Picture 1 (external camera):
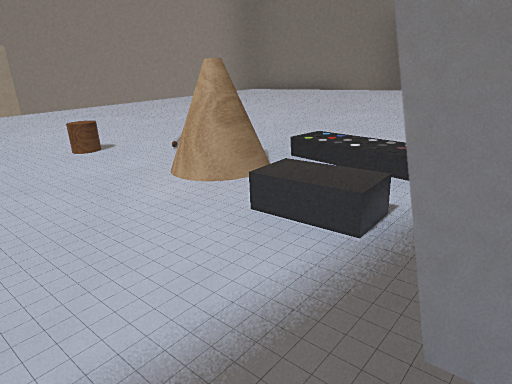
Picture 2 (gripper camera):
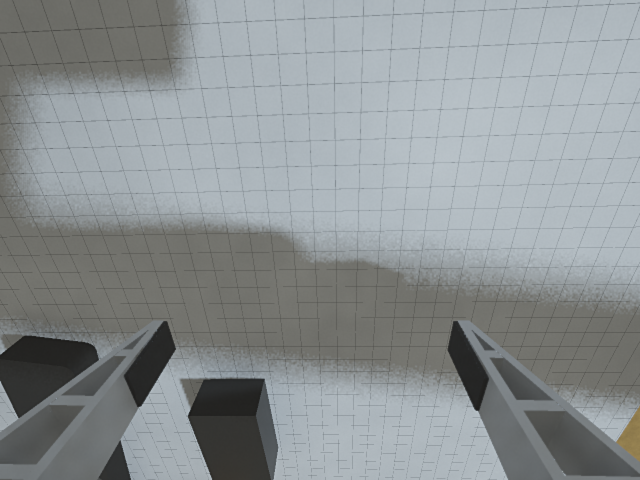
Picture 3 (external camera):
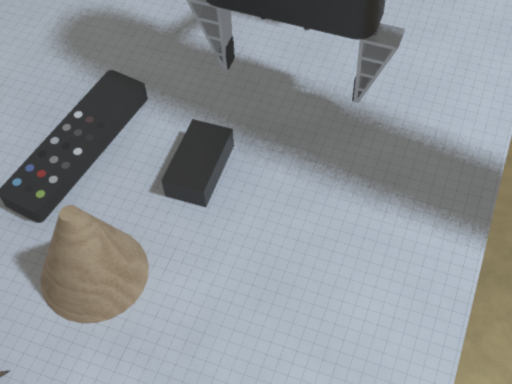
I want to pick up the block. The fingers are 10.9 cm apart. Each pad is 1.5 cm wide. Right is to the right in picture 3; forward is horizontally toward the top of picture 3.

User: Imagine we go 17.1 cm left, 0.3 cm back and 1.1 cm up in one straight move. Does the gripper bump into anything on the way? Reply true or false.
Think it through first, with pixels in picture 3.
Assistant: Path of the gripper's tip: (291, 79) to (87, 76)
Height above the table: 3.0 cm to 4.1 cm
Nothing is in the way.
Answer: false
